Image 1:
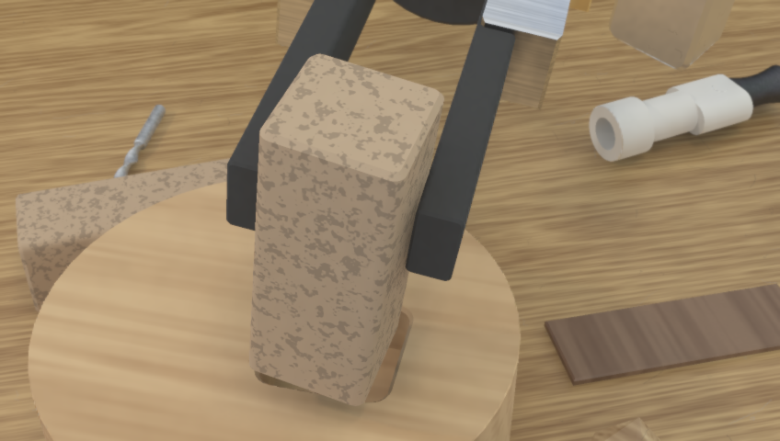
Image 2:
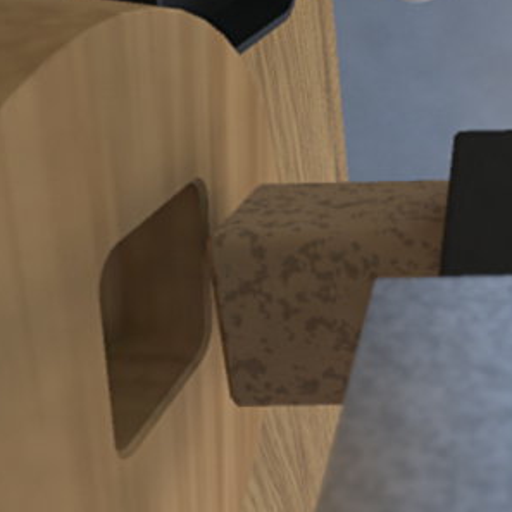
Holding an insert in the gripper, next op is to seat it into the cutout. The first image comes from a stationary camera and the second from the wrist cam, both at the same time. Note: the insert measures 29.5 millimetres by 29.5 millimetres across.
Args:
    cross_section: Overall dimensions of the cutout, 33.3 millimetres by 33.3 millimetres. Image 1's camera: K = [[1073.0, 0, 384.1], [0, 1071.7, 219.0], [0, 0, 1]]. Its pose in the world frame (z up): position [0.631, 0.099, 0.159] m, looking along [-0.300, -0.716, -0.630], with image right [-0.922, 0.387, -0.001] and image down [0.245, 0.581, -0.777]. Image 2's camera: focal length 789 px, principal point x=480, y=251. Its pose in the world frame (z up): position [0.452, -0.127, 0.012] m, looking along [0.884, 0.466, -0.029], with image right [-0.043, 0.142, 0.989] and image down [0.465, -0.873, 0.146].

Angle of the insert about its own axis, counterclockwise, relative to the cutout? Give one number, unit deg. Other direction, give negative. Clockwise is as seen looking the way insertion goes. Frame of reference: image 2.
-5

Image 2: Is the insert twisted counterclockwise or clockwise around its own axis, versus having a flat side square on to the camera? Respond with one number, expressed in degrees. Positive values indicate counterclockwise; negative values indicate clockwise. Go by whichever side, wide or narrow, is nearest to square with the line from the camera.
23

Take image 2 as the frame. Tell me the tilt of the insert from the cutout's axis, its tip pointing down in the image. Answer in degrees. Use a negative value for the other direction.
10

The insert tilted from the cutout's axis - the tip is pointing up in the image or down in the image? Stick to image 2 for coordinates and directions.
Down

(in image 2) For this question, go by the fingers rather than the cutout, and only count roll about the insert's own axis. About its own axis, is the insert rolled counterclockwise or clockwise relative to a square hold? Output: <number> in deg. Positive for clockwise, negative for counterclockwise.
5

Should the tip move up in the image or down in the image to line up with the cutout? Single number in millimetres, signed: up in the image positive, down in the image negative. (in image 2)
-5

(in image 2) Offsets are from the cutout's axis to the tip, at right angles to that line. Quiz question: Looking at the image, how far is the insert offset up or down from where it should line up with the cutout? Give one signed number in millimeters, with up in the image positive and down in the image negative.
+5 mm

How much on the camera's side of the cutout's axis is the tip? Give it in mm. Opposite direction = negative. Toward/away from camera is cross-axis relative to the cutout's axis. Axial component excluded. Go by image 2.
-8

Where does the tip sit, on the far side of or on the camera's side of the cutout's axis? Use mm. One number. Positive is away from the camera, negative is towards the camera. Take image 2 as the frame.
8
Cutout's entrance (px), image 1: x=335, y=343
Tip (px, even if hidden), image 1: x=325, y=345
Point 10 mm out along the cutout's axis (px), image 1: x=334, y=315
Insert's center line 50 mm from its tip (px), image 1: x=343, y=201
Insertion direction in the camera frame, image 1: [0.00, 0.78, 0.63]
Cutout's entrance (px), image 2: x=165, y=311
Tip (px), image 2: x=244, y=289
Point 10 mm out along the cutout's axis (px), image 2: x=228, y=321
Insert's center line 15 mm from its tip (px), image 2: x=333, y=287
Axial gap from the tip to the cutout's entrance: 9 mm
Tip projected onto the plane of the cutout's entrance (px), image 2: x=191, y=281
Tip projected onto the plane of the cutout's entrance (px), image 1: x=326, y=370
